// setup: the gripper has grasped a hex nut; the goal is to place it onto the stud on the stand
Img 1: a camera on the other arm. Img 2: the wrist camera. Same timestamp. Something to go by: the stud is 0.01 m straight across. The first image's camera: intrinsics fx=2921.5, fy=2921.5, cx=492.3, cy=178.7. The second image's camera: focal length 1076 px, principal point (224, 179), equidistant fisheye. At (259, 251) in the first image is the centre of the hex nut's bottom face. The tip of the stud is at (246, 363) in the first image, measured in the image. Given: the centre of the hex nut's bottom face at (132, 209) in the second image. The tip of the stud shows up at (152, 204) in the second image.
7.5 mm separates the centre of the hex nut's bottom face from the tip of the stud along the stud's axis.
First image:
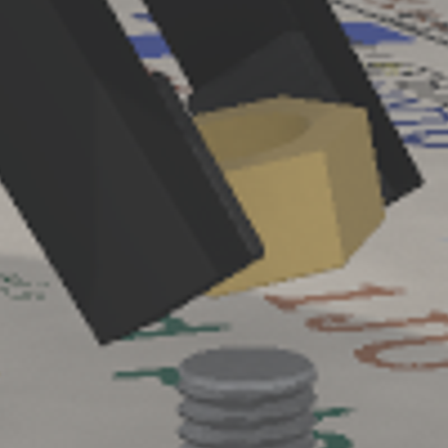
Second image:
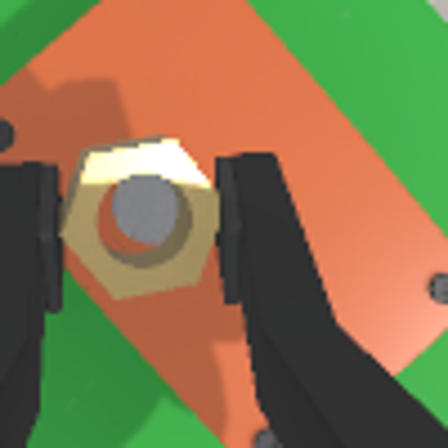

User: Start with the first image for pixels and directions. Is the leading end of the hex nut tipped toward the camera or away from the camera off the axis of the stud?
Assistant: away
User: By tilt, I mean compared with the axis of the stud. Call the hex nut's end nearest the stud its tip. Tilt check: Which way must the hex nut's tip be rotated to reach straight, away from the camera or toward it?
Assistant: The tip must be rotated 4.4° toward the camera.
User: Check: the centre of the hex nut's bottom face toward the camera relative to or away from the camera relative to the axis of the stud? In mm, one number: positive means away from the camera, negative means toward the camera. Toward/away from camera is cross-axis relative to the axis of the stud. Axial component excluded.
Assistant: 2.2
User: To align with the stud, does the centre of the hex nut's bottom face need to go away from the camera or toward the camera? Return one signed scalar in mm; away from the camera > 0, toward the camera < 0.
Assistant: -2.2
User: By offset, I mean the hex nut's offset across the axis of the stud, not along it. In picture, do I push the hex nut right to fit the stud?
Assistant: No
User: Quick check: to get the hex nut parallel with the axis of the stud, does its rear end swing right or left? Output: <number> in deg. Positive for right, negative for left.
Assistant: 10.4
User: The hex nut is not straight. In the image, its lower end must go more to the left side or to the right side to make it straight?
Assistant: left
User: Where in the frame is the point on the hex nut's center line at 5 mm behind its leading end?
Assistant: (246, 184)
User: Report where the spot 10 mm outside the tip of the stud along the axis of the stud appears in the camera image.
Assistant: (246, 224)
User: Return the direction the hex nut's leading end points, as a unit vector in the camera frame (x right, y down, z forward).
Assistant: [0.16, 0.94, 0.30]
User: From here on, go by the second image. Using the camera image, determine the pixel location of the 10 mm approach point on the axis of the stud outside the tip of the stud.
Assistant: (153, 206)
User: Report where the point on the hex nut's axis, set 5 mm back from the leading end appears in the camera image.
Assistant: (139, 215)
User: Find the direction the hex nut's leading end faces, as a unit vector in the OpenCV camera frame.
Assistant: [-0.24, -0.12, 0.97]
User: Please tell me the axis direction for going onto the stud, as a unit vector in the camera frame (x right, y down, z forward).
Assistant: [-0.08, 0.00, 1.00]
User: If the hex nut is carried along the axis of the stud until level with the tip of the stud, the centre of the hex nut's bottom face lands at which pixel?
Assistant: (132, 207)
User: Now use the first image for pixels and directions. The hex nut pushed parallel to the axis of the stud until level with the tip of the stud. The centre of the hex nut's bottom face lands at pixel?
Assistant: (259, 355)
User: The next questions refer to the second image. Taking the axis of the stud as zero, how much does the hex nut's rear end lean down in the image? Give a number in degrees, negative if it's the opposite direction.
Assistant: 6.7
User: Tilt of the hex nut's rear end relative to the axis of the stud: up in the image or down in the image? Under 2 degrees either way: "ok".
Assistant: down
